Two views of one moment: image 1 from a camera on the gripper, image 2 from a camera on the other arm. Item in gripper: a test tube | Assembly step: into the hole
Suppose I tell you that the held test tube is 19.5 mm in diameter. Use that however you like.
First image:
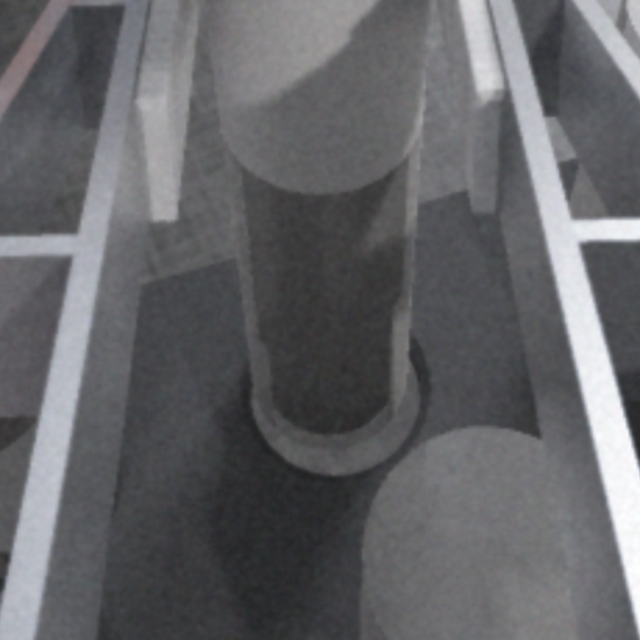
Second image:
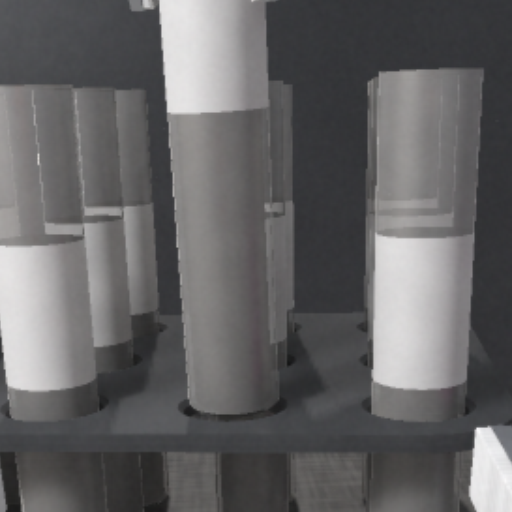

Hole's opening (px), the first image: x=335, y=384
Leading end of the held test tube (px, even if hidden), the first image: x=329, y=376
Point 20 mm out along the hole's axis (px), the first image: x=334, y=320
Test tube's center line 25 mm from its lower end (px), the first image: x=326, y=281
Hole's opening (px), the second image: x=232, y=405
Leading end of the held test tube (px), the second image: x=234, y=403
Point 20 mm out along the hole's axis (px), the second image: x=229, y=313
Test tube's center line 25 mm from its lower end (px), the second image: x=228, y=288
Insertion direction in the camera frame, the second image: [0.03, 0.93, 0.36]
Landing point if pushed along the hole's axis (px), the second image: x=234, y=406
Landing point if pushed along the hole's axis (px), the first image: x=329, y=378

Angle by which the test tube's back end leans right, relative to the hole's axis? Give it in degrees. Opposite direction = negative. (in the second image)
-1.2

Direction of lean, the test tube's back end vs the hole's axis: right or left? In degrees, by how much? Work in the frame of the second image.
1.2° left

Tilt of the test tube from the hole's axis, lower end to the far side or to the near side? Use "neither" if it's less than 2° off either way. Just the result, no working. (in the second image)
Far side

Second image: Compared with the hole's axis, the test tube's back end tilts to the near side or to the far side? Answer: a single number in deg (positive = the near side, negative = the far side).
3.1

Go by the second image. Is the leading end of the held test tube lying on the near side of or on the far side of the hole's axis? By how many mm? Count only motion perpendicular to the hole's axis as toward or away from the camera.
1.0 mm to the near side

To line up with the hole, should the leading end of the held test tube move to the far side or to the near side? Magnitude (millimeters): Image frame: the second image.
1.0 mm to the far side

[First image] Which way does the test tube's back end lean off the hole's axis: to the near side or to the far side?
Far side

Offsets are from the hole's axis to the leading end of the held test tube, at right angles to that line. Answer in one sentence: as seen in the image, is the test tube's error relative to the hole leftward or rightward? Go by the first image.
Its error is leftward.
